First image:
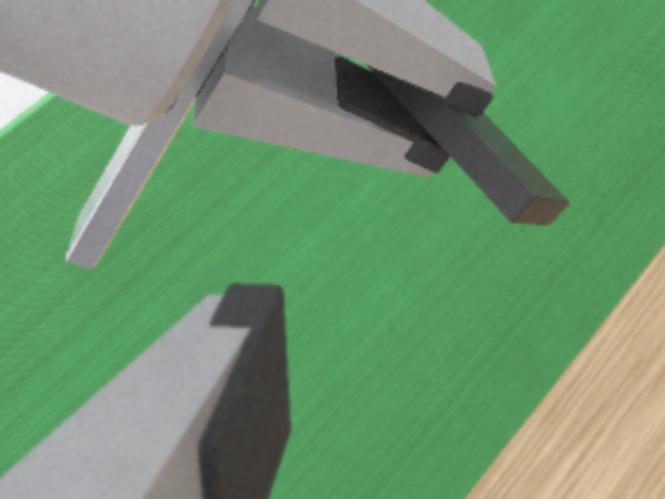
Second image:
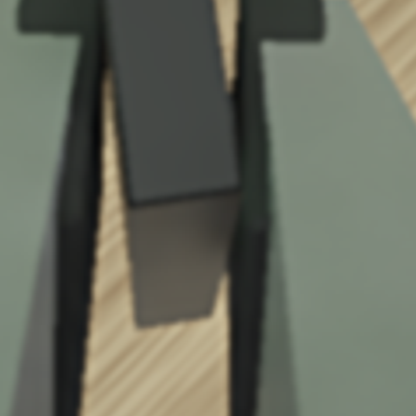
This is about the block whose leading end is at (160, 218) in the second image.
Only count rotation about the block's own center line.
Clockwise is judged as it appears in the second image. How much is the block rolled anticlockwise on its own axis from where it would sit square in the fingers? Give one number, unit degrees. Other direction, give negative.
10

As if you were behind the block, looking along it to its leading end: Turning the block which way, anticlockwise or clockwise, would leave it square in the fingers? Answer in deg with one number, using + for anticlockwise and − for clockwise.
-10

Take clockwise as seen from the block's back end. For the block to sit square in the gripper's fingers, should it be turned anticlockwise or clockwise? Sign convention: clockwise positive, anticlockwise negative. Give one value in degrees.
10

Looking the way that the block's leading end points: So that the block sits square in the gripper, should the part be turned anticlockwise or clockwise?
Clockwise
